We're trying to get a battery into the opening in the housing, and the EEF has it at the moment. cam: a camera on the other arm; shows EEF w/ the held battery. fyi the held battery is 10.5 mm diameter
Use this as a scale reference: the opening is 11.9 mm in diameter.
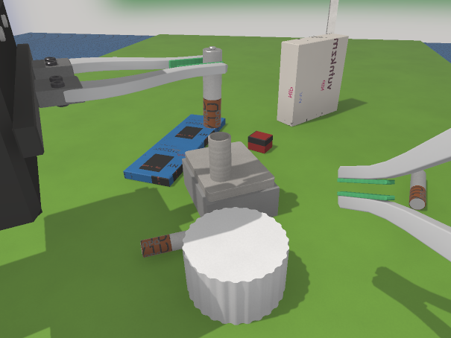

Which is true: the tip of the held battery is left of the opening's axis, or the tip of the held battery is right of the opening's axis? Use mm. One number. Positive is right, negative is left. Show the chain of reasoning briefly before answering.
Tip at (212, 125), opening at (219, 136)
Gap along the axis ≈ 8.5 mm
Pushed straight in, it lands at (212, 137)
Its miss has a component of 6.7 px left
Scale that way ≈ 1.61 px/mm
Offset = 6.7 / 1.61 = 4.2 mm
Answer: -4.2
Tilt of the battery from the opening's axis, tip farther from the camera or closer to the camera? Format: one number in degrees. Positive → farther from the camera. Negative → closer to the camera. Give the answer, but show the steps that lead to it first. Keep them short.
Tip at (212, 125)
30 mm back along its center line: (212, 75)
If it were straight, that would be at (209, 75)
The difference has a component of 0.1 px closer to the camera
At about 0.48 px/mm, that's 0.1 / 0.48 = 0.2 mm
Its upper end leans asin(0.2 / 30) = 0° that way
Answer: 0
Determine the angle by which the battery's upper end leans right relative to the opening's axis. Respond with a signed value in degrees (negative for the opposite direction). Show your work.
Tip at (212, 125)
30 mm back along its center line: (212, 75)
If it were straight, that would be at (209, 75)
The difference has a component of 2.6 px right
At about 1.8 px/mm, that's 2.6 / 1.8 = 1.4 mm
Its upper end leans asin(1.4 / 30) = 3° that way, so its tip points left
Answer: 3
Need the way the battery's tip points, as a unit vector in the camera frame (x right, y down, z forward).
[-0.03, 0.85, 0.52]
